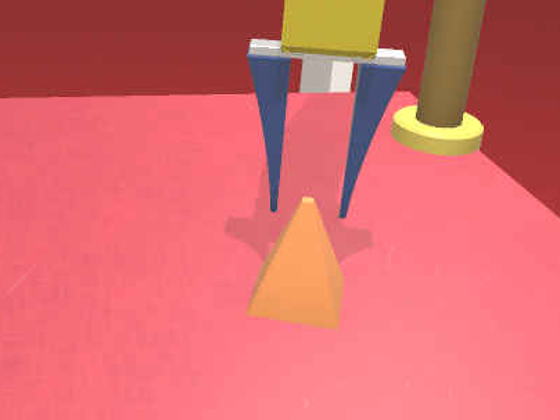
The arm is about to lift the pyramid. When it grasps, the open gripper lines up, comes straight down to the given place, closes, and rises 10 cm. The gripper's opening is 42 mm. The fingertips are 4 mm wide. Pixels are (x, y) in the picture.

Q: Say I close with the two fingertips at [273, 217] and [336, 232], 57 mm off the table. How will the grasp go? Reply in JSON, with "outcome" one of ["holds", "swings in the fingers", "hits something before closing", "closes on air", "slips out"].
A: {"outcome": "holds"}
